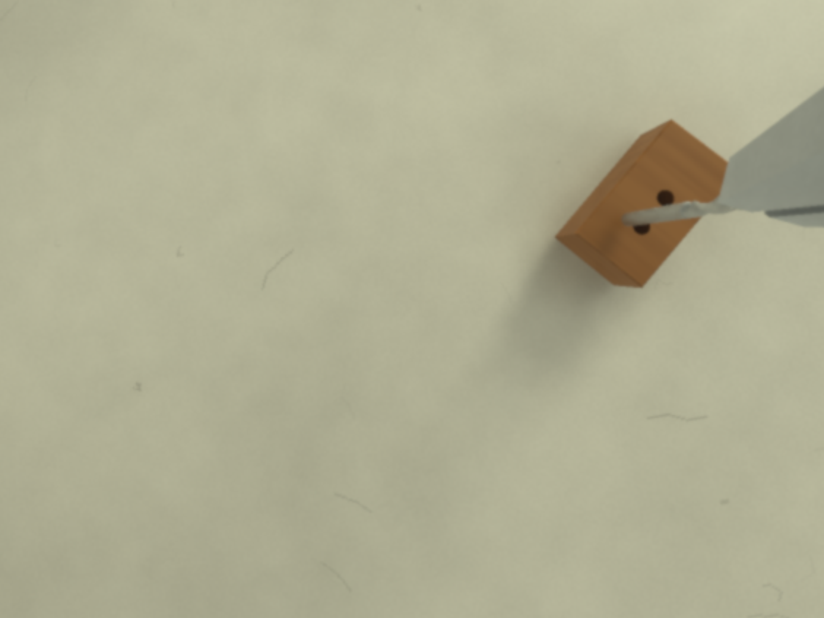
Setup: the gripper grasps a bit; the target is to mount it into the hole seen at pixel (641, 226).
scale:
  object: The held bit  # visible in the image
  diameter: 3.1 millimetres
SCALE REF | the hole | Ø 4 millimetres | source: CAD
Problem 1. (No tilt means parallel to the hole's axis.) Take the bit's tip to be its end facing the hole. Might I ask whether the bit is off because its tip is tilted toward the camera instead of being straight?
Yes
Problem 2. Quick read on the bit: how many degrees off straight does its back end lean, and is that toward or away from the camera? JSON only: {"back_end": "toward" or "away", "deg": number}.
{"back_end": "away", "deg": 2}
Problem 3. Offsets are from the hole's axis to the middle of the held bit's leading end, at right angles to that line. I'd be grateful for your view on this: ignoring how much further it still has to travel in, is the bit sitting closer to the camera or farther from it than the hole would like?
closer
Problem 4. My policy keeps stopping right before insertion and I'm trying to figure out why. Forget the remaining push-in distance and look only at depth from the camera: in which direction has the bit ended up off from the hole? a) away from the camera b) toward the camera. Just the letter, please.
b
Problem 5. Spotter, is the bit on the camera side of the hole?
Yes
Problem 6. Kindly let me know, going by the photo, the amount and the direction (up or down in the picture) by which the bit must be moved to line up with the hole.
Down, 2.1 mm
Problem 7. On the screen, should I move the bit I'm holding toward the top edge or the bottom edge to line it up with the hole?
bottom
